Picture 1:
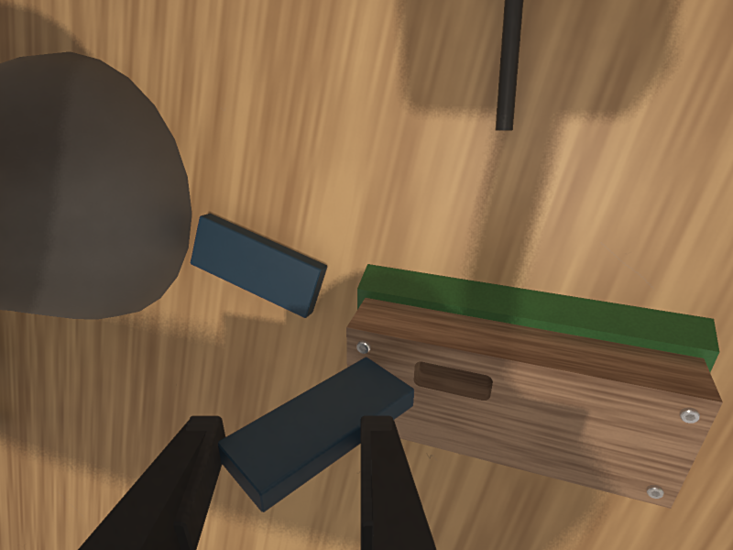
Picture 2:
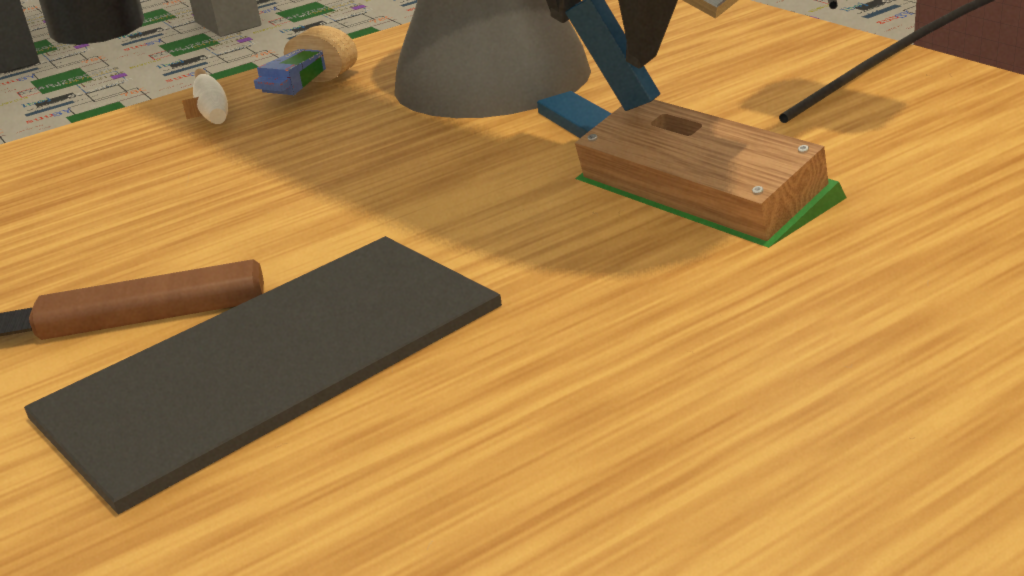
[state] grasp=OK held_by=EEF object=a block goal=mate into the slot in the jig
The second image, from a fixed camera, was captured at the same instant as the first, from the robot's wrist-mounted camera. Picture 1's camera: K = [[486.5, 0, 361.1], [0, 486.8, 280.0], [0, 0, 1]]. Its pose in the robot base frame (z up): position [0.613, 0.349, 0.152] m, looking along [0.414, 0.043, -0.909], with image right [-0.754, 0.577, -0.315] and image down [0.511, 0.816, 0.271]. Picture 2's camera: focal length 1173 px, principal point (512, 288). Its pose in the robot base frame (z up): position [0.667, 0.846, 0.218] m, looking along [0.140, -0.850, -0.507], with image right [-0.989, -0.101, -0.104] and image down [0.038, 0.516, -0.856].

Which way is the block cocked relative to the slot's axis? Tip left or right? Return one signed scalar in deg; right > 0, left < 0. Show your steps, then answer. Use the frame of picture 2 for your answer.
Tip at (643, 103)
30 mm back along its center line: (605, 41)
If it were straight, that would be at (629, 40)
The difference has a component of 23.6 px left
At about 2.47 px/mm, that's 23.6 / 2.47 = 9.6 mm
Its rear end leans asin(9.6 / 30) = 19° that way, so its tip points right
=> 19
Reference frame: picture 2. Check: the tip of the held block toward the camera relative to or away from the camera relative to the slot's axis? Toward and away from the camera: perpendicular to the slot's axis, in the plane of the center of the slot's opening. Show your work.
Picture 2: tip at (643, 103), slot at (676, 124)
Picture 1: tip at (389, 380), slot at (452, 381)
Let g be the gap along the axis, d the offset away from picture 2's camera, and s the offset to the right in picture 2
s ≈ -11.4 mm
In picture 2 it looks 11.8 mm out along the axis: 0.85 g + 0.53 d + 0.01 s = 11.8
In picture 1 it looks 5.0 mm out along the axis: 0.65 g - 0.46 d - 0.6 s = 5.0
Solving: g = 6.1 mm, d = 12.7 mm
=> Away
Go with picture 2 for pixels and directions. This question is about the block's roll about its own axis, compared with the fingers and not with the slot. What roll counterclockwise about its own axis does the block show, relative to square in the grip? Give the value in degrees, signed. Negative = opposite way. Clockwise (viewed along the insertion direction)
-1
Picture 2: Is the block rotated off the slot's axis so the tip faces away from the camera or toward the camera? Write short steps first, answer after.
If it were straight, the block would be seen about 59° from end-on
It's seen about 82° from end-on
Its rear end leans 82 - 59 = 23° away from the camera, so its tip points toward the camera
=> Toward
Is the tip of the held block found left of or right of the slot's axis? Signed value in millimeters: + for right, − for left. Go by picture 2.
-11.4
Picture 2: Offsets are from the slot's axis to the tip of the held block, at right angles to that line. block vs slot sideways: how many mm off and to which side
11.4 mm, left
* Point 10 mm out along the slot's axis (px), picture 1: (445, 404)
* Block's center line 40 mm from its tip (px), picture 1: (271, 455)
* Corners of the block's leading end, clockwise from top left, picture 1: (365, 355), (415, 388), (414, 407), (365, 373)
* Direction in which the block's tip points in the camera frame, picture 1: [0.73, -0.32, 0.60]
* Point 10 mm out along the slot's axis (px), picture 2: (671, 104)
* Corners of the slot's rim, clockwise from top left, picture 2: (648, 124), (662, 112), (704, 124), (689, 136)
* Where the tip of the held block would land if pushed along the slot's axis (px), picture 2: (645, 115)
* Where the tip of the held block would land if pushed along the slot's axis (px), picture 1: (394, 367)
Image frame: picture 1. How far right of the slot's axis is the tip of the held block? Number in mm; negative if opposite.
-16.8
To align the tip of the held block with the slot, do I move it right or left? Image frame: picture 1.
Right
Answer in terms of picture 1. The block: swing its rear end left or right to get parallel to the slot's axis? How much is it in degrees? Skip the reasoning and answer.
Right, 28°
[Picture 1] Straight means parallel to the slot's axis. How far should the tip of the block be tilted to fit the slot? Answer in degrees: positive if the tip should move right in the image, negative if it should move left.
-28°
